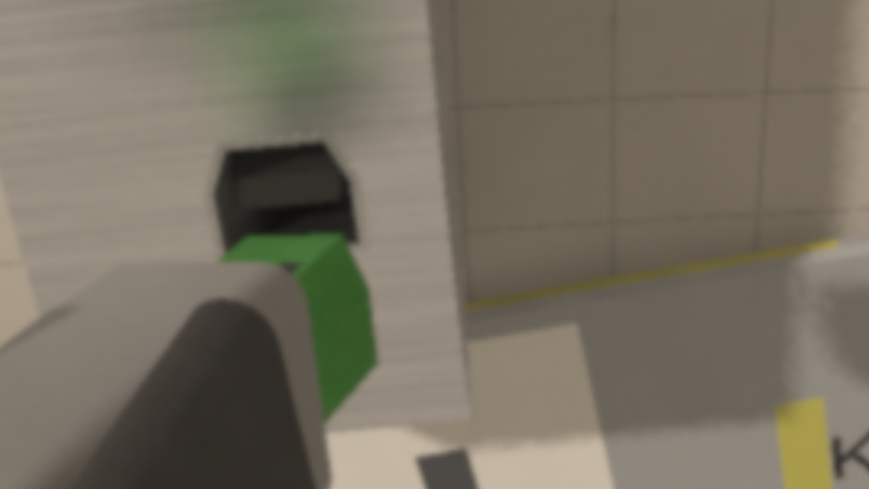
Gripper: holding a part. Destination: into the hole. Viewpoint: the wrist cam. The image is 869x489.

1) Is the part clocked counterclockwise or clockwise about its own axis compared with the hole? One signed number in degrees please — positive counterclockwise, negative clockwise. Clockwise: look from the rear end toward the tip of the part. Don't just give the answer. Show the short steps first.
Across its tip, its midline runs from [297, 234] to [313, 360]
Matched to the hole, that would run from [300, 234] to [310, 360]
So it's rolled about 4° counterclockwise
Final answer: 4
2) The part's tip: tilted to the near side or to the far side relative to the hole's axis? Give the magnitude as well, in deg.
Far side, 17 degrees
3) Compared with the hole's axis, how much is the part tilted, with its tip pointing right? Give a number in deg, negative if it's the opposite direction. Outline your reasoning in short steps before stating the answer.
Tip at [305, 298]
10 mm back along its center line: [231, 367]
If it were straight, that would be at [298, 425]
The difference has a component of 69.7 px left
At about 19.58 px/mm, that's 69.7 / 19.58 = 3.6 mm
Its rear end leans asin(3.6 / 10) = 21° that way, so its tip points right
Final answer: 21
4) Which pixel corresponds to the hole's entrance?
[283, 198]
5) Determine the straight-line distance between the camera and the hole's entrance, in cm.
10.8 cm
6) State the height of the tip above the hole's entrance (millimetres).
9.3 mm
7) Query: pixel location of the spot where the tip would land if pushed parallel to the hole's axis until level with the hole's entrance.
[312, 196]
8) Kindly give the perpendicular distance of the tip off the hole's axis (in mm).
1.8 mm
